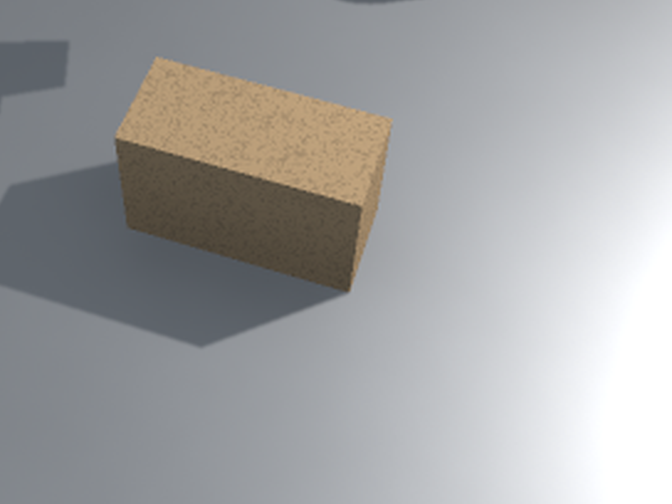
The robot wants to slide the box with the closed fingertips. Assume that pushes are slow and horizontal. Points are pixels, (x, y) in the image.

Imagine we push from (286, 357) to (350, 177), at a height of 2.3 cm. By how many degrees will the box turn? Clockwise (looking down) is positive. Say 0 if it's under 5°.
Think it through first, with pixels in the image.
In the image, it goes mostly up.
The center of mass is at (253, 175).
The push's line passes right of the center of mass.
Pushing up, right of the center of mass, turns it counterclockwise.
Answer: -45
